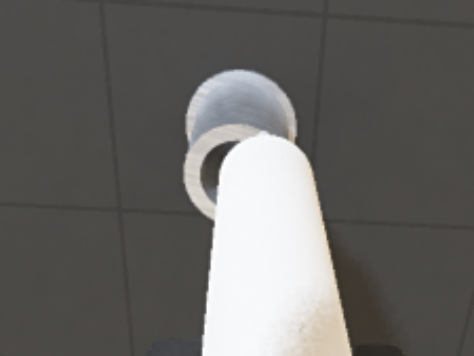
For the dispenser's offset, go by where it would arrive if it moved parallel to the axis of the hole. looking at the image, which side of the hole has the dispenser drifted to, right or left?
right
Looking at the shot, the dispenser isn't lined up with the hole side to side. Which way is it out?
Right
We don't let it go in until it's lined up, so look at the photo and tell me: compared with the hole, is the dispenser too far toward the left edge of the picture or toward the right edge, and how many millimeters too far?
Toward the right edge, 5 mm
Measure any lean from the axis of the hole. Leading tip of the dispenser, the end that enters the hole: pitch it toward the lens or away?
Toward the lens
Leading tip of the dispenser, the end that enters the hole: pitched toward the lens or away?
Away
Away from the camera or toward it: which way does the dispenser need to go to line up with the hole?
away
